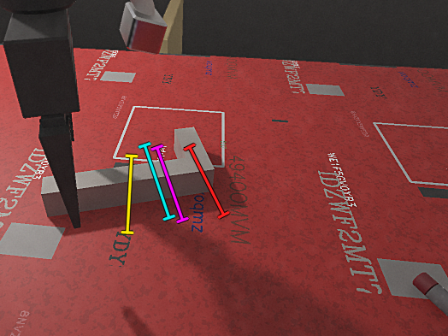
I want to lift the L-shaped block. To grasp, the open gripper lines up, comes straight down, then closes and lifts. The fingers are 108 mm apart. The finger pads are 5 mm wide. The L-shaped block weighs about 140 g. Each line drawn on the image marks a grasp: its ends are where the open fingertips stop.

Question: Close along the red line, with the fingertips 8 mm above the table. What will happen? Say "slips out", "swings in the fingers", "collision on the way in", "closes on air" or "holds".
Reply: collision on the way in
